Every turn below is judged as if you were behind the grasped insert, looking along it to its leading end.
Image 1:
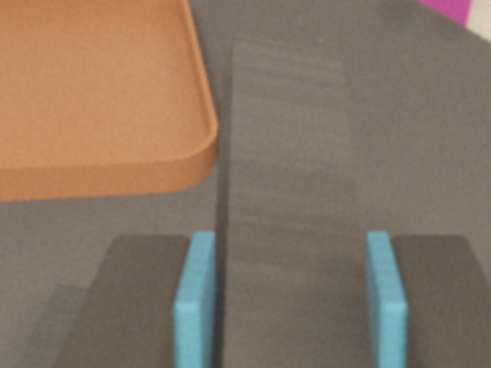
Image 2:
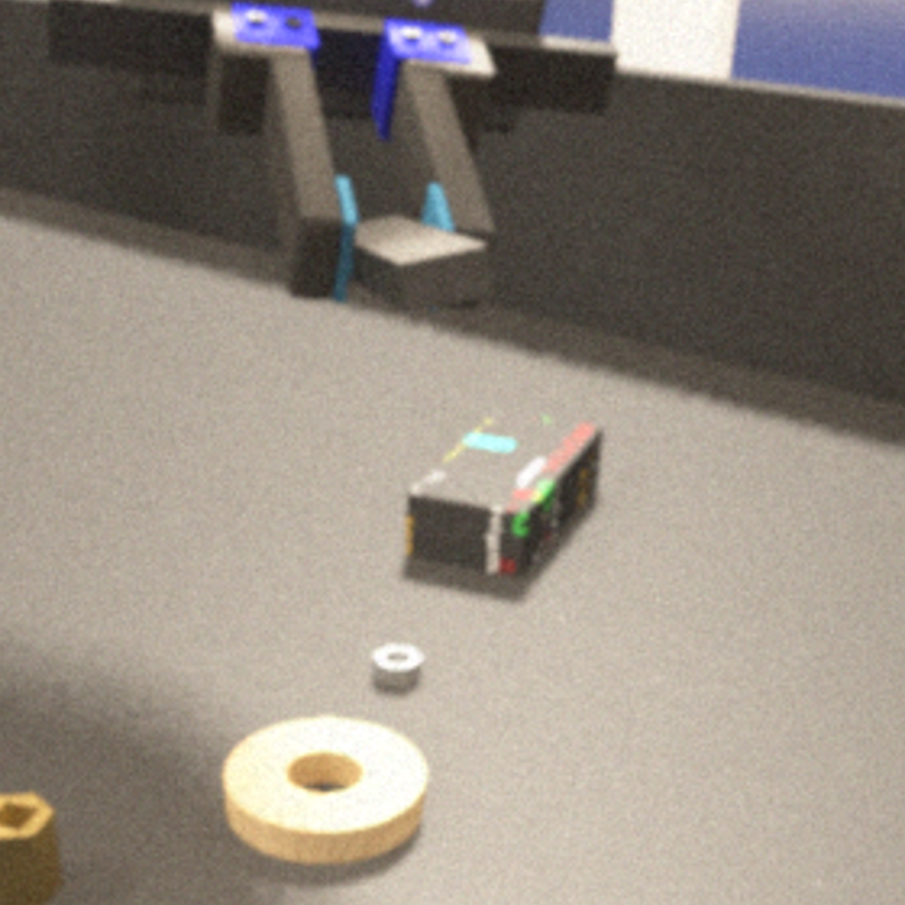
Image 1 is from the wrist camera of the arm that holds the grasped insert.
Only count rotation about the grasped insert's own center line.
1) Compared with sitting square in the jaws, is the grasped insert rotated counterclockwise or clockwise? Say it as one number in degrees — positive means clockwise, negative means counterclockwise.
15
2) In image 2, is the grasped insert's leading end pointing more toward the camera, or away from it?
toward
